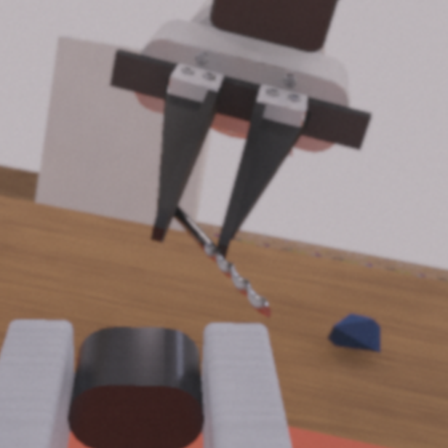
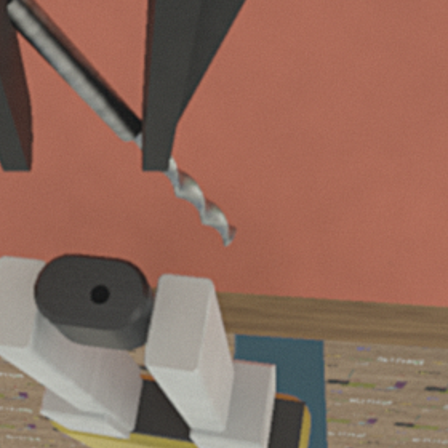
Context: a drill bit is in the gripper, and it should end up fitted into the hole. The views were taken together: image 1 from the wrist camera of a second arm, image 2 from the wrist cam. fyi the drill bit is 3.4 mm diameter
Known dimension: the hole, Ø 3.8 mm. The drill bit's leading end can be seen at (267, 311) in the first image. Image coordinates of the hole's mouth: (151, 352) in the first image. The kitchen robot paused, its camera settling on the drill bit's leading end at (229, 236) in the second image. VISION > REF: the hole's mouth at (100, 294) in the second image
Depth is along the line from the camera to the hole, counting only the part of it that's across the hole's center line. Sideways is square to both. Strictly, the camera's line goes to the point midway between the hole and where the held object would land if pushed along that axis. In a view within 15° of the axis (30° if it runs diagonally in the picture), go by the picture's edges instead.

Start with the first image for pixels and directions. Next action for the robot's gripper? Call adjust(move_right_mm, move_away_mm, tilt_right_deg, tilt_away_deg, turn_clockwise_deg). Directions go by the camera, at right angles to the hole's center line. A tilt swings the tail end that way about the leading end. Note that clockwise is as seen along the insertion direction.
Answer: adjust(-23.5, -8.5, 20, 0, 0)
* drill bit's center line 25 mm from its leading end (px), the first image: (219, 259)
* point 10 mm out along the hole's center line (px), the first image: (152, 320)
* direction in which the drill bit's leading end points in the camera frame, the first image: [0.35, 0.34, -0.87]
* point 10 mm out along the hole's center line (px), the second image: (87, 277)
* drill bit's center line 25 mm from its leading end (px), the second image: (153, 154)
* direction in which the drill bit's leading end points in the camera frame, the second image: [0.51, 0.29, 0.81]
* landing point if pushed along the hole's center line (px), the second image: (236, 282)
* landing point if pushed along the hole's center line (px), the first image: (282, 378)
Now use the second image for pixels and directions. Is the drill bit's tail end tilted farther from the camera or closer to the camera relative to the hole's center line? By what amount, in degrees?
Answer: 13 degrees farther
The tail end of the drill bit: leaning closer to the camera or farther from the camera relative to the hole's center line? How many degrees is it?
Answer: 13 degrees farther
